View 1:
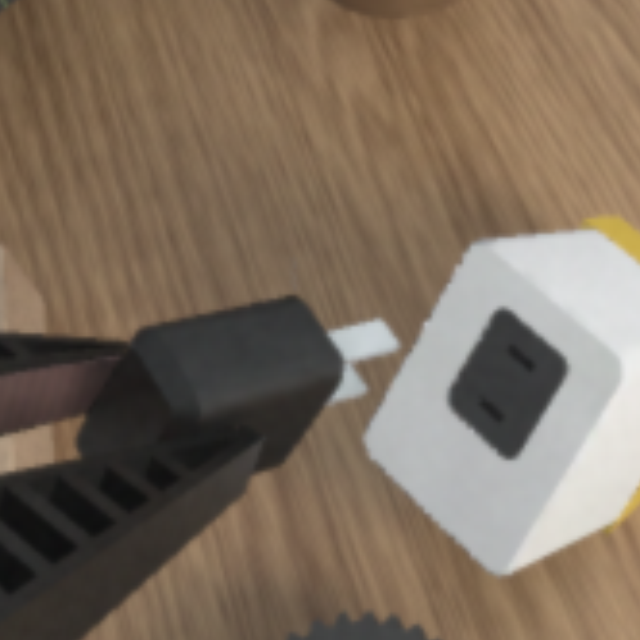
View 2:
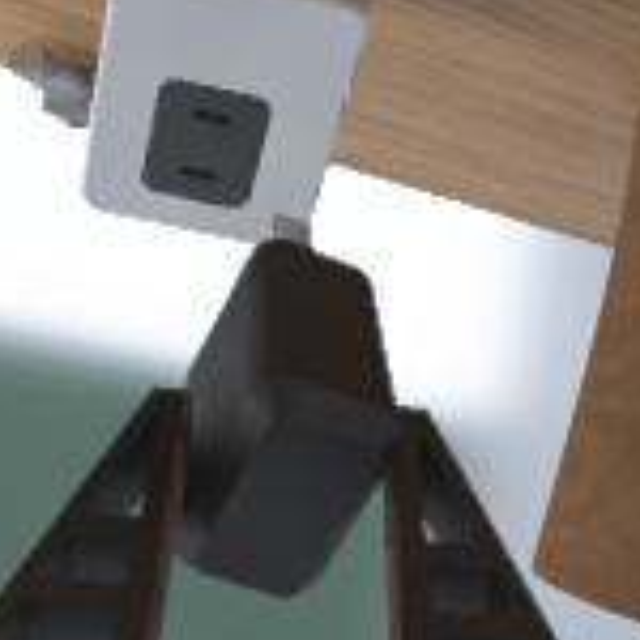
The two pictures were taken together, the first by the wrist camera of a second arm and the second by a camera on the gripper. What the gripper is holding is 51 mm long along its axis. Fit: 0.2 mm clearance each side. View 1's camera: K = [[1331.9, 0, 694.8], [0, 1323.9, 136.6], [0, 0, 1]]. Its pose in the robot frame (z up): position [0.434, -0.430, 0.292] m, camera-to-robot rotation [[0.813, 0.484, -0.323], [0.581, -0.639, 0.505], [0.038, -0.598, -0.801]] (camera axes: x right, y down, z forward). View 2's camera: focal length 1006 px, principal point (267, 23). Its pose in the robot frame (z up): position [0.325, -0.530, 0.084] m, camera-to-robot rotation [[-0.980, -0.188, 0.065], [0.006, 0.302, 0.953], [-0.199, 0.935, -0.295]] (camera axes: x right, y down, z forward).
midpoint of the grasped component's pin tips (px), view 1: (374, 356)
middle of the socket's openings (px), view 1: (505, 383)
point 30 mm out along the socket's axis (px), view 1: (407, 410)
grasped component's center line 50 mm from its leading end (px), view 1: (126, 426)
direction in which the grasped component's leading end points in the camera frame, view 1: [0.55, -0.07, 0.83]
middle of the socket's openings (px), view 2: (205, 146)
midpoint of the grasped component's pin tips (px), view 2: (275, 252)
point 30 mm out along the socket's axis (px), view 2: (180, 258)
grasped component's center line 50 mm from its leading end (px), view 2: (285, 505)
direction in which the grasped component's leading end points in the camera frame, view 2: [-0.01, -0.35, 0.94]
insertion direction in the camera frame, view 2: [0.07, -0.46, 0.88]
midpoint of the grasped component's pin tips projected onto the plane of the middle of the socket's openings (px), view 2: (284, 162)
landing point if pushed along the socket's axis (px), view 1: (454, 339)
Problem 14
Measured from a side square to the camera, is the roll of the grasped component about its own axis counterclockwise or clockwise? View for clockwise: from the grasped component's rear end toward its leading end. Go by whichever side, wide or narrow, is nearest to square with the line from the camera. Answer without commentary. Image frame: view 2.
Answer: clockwise
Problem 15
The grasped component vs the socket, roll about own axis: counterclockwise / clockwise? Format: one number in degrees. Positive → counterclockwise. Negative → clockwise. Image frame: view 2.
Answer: -11.5
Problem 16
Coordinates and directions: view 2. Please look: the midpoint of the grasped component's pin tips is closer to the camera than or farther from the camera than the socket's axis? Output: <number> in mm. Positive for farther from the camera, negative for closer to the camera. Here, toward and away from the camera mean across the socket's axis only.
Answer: 1
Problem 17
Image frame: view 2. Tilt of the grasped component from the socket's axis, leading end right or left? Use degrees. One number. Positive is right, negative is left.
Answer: -3.7
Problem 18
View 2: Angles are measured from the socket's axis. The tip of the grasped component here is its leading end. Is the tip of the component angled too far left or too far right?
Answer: Too far left
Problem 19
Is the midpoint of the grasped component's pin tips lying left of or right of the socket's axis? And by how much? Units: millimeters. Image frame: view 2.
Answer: right, 14 mm
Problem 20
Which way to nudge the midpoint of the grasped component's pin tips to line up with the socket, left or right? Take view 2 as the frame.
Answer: left
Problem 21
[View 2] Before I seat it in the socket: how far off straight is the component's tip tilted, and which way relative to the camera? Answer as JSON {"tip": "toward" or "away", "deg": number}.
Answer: {"tip": "away", "deg": 7.6}
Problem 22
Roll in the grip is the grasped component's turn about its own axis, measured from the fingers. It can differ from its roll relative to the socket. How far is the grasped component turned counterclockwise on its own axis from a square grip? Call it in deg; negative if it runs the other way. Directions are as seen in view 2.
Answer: -21.5
